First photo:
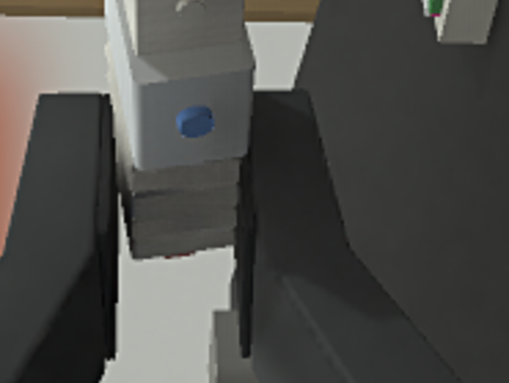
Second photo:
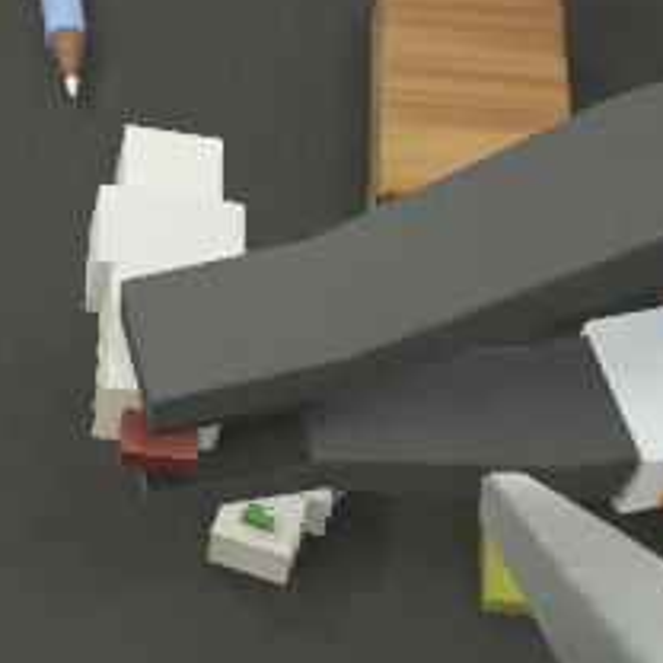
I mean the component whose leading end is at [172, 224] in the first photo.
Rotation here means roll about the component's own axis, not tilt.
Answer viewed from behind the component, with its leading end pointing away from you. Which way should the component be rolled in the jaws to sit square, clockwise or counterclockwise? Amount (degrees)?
9 degrees clockwise

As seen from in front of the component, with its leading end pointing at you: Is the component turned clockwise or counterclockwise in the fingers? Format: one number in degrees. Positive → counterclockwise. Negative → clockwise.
-9
